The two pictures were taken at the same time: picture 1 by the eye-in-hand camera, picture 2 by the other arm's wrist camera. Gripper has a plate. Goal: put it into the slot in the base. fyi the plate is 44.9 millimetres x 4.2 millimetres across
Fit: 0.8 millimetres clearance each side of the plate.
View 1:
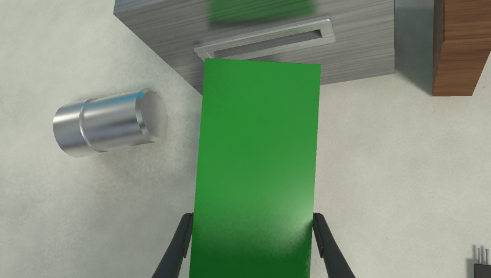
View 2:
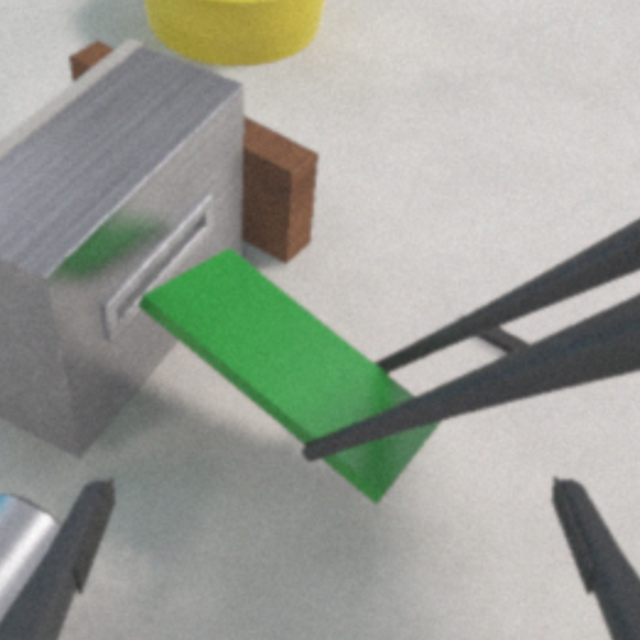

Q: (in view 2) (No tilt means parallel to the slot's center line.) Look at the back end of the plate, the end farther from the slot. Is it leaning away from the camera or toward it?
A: Away
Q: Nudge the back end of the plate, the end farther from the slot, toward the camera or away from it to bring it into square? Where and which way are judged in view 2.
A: Toward the camera
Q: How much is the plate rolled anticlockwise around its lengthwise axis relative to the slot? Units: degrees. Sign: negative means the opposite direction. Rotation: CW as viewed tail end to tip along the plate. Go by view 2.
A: -19.9
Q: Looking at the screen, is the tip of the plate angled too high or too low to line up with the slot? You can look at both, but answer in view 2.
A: Too high
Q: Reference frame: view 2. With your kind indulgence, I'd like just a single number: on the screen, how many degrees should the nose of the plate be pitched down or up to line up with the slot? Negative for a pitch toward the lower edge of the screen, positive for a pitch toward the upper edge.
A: -15.0°
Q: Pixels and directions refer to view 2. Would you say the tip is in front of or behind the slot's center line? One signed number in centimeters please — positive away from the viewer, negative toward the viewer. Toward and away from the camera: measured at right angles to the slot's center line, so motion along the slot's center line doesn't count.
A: 0.00
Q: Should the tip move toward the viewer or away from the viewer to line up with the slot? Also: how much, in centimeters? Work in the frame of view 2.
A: 0.00 cm
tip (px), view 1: (262, 62)
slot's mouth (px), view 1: (262, 46)
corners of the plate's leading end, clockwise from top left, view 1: (205, 57), (321, 64), (319, 67), (206, 60)
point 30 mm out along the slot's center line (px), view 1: (262, 115)
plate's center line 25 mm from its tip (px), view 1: (258, 125)
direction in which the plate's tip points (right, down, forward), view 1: [0.07, -1.00, 0.07]
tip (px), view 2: (185, 274)
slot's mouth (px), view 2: (164, 265)
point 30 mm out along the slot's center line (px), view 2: (252, 303)
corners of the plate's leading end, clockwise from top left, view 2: (142, 294), (229, 247), (223, 257), (136, 305)
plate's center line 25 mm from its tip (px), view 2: (250, 327)
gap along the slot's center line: 0.75 cm
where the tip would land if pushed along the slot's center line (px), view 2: (164, 265)
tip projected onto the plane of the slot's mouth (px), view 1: (262, 46)
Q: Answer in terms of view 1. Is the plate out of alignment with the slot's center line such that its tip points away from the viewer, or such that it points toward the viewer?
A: toward
